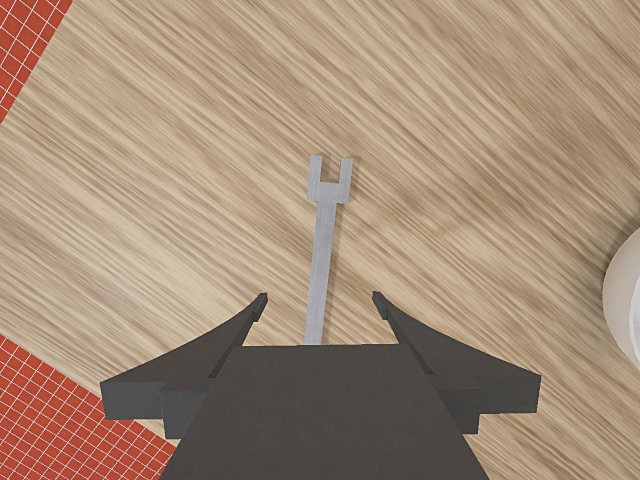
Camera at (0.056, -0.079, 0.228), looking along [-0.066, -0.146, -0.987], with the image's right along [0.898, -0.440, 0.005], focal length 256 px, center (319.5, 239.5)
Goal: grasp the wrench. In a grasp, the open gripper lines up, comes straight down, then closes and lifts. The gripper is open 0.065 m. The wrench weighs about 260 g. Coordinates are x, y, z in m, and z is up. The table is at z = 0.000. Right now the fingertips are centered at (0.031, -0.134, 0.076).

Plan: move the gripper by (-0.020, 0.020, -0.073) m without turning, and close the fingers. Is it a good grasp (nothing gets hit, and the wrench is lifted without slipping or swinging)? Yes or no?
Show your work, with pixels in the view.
Open fingertips: (252, 256) and (325, 255)
Their height above the table: 0.003 m
Way in: a finger hits the wrench at (326, 259).
Answer: No
